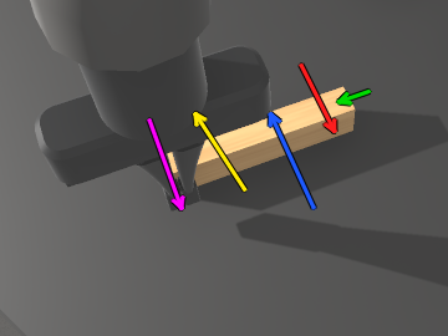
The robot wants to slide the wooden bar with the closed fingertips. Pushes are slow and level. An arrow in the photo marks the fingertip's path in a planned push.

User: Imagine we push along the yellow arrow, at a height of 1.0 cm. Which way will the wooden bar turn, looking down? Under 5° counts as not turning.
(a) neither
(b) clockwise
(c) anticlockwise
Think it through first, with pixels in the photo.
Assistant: The push goes from [244, 189] to [195, 113].
In the photo, it goes mostly up.
The center of mass is at [258, 140].
The push's line passes left of the center of mass.
Pushing up, left of the center of mass, turns it clockwise.
Answer: b
